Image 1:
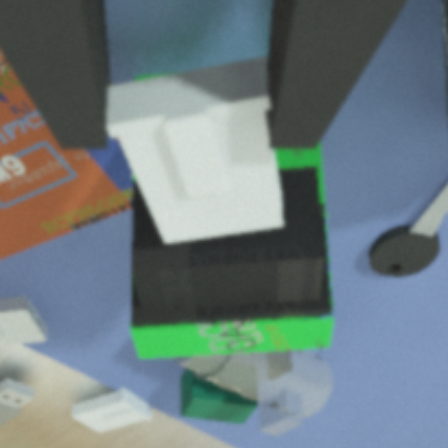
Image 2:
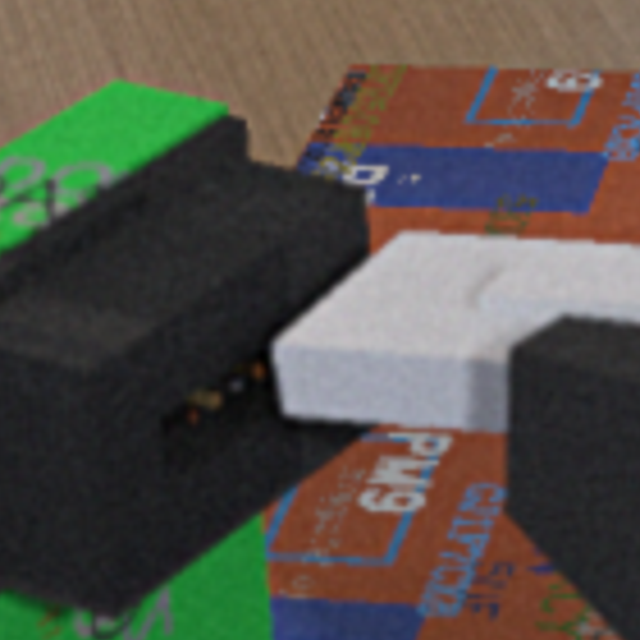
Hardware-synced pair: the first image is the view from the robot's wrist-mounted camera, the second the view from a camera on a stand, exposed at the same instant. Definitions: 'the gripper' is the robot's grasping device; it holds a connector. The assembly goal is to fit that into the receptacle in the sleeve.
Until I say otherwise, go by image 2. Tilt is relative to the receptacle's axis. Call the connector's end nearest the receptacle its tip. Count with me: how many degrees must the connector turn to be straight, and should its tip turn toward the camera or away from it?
2 degrees, away from the camera.
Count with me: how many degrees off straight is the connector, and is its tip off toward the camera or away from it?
2 degrees, toward the camera.
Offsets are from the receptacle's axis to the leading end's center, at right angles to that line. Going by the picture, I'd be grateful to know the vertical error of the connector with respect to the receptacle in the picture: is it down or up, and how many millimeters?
Up, 6.6 mm
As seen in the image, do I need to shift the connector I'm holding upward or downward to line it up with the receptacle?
downward
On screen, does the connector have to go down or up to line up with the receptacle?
Down
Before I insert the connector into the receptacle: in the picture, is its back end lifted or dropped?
Lifted
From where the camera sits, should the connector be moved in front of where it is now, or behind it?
behind
